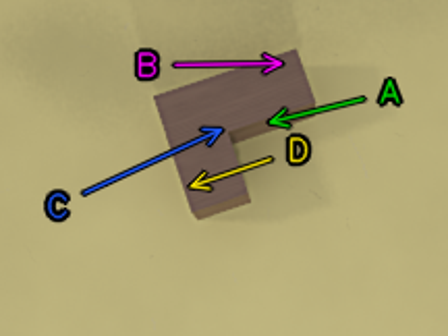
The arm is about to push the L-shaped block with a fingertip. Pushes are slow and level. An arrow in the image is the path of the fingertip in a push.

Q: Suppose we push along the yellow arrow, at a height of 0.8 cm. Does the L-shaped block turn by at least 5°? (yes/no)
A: yes
